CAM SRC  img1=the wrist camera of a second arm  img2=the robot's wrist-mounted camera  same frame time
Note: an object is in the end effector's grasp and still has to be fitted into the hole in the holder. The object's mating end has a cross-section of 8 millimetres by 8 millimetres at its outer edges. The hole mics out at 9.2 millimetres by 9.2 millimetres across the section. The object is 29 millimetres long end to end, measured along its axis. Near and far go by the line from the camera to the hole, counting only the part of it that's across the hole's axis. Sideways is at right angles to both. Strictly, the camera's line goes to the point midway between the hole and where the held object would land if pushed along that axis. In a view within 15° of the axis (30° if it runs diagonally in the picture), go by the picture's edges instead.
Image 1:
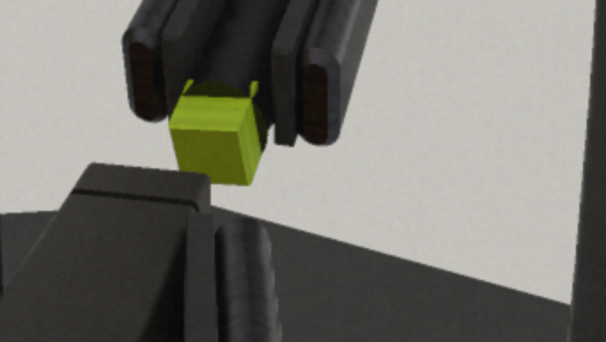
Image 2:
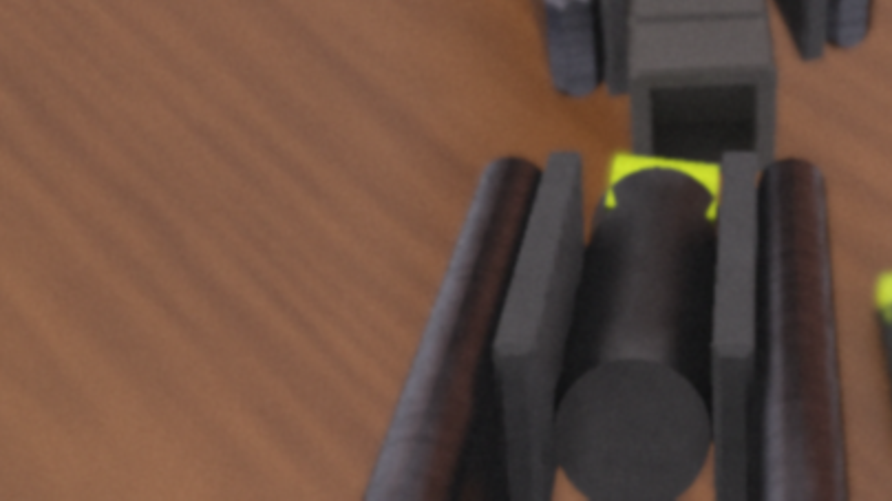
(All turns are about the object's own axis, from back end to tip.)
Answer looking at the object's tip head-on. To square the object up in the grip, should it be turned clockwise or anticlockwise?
Clockwise

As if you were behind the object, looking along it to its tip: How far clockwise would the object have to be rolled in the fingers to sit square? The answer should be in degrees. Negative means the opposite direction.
-7

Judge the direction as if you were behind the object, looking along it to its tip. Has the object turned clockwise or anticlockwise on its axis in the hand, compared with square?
Clockwise

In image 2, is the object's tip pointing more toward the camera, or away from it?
Away

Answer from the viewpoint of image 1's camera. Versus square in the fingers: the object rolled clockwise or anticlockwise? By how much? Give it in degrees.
Anticlockwise, 7°
